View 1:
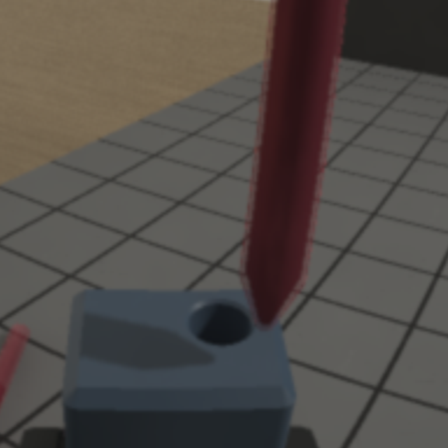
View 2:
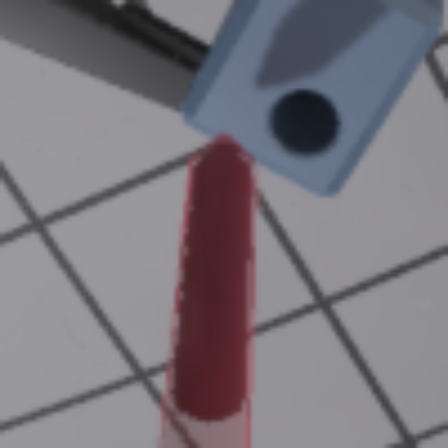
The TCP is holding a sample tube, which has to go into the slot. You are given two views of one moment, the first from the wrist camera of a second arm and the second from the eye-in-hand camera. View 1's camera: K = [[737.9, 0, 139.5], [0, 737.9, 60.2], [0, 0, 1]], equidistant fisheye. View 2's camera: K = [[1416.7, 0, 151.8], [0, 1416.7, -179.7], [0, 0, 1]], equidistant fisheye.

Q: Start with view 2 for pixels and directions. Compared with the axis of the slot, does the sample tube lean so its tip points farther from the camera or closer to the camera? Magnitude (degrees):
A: Closer, 5°
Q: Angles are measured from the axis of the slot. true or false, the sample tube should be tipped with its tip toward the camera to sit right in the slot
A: false
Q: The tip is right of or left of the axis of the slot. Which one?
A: Left
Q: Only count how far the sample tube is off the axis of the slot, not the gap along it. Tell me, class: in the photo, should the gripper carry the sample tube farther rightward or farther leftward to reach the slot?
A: It should carry it farther rightward.
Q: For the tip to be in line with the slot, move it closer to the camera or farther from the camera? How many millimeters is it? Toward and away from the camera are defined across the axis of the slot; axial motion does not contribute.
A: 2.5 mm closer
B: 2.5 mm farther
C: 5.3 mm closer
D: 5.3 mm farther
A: A
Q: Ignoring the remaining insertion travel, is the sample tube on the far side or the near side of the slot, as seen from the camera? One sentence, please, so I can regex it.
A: It is on the far side.
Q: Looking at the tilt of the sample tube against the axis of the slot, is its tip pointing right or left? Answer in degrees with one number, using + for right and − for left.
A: -9
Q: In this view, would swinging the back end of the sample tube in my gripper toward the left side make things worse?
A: No
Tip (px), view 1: [264, 327]
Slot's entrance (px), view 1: [220, 321]
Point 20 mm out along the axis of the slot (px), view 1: [232, 201]
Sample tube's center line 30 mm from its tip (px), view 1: [297, 96]
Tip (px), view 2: [224, 140]
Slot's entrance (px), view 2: [304, 123]
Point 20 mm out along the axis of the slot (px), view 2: [286, 193]
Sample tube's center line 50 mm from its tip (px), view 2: [207, 412]
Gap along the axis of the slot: 6.4 mm
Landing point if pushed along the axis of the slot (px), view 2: [232, 120]
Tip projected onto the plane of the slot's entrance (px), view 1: [258, 362]
